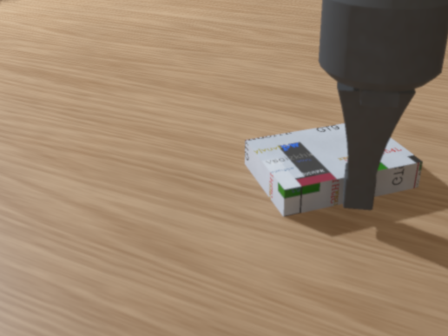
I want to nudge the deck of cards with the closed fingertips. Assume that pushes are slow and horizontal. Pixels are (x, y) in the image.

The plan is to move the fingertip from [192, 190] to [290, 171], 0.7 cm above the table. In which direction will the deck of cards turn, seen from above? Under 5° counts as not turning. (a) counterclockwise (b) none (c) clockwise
b
